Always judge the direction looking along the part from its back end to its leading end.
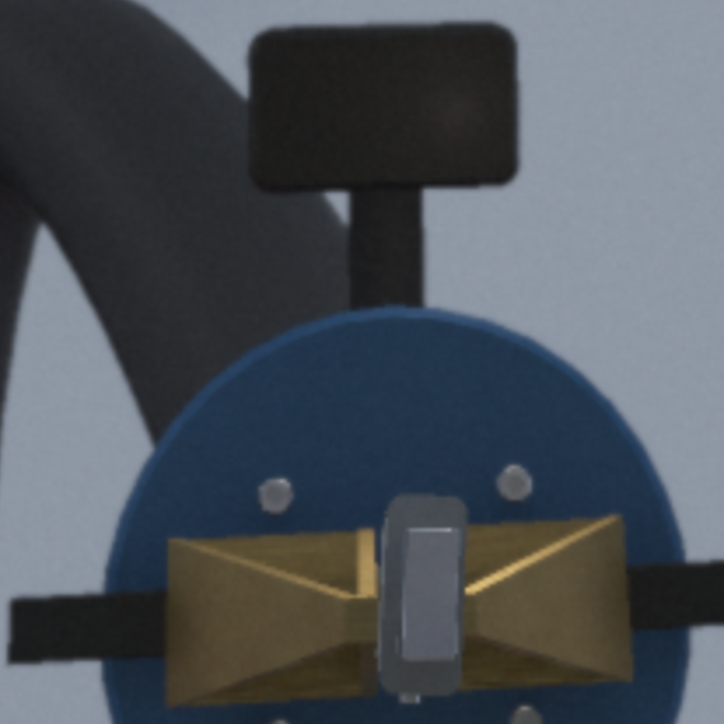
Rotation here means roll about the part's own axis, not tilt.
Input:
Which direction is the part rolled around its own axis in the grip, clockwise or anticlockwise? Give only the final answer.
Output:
Anticlockwise
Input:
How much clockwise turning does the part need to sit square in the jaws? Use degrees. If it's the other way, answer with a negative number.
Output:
5
